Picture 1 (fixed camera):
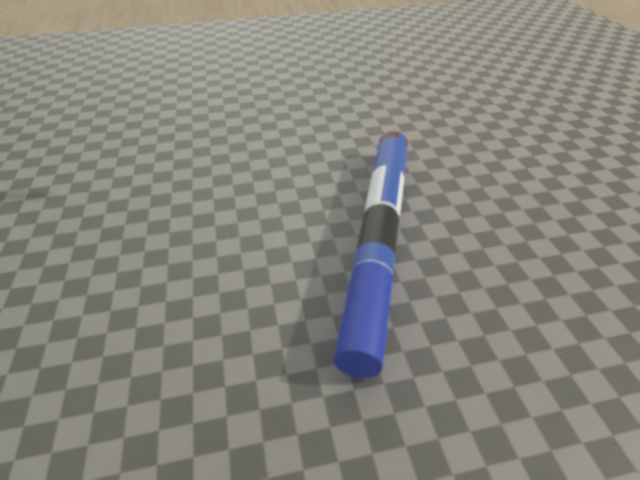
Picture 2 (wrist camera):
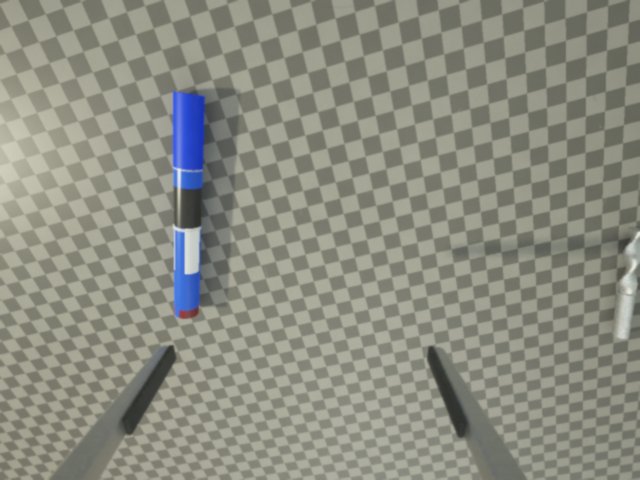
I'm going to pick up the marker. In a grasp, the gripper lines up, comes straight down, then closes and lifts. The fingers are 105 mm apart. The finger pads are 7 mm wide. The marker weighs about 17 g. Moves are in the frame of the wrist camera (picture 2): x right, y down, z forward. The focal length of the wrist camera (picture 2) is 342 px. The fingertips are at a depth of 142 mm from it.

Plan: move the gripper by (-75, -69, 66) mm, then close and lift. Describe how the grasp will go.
It's held firmly, and lifts cleanly.

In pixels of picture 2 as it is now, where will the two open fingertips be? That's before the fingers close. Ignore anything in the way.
(98, 202) and (269, 202)

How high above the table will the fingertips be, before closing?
7 mm
